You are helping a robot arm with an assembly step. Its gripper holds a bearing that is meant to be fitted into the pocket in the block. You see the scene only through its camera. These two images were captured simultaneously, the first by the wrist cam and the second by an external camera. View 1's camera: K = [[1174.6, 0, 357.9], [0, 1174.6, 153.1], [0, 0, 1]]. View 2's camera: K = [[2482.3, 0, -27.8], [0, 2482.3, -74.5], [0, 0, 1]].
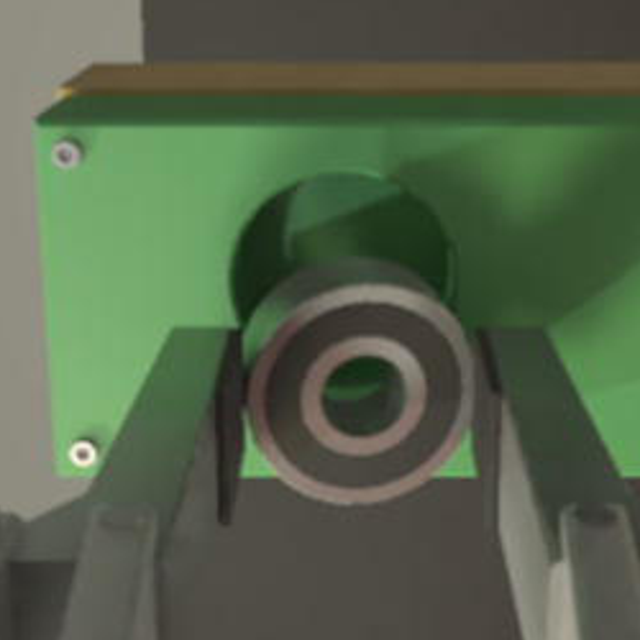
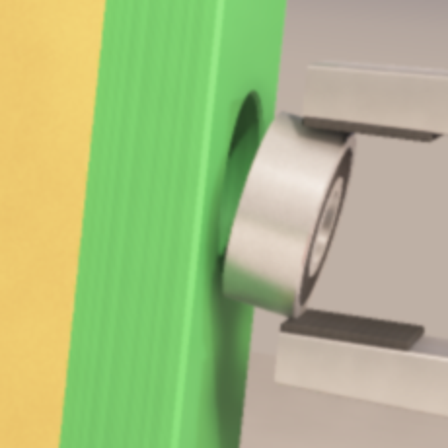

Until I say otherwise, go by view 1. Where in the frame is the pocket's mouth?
(343, 280)
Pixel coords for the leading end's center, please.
(349, 361)
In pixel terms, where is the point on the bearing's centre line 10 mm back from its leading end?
(360, 386)
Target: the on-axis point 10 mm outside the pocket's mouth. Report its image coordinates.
(342, 301)
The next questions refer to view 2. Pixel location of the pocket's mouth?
(242, 189)
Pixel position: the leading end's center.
(255, 204)
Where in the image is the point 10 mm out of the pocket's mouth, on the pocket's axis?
(293, 196)
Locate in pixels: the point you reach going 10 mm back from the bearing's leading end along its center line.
(306, 220)
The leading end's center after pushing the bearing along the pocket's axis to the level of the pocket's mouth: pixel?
(228, 200)
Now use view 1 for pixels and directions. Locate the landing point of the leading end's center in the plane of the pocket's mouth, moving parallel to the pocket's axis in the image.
(349, 349)
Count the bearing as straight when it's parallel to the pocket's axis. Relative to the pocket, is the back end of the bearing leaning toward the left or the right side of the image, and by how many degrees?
Toward the right side, 10.0 degrees
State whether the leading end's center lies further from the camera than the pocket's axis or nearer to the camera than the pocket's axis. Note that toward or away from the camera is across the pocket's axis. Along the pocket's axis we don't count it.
further
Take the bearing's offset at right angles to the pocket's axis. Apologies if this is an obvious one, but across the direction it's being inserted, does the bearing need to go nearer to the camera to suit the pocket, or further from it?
nearer
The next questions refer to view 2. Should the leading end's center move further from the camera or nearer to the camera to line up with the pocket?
further
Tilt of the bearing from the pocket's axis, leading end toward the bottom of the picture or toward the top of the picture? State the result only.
up
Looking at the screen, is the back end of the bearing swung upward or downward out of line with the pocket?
downward
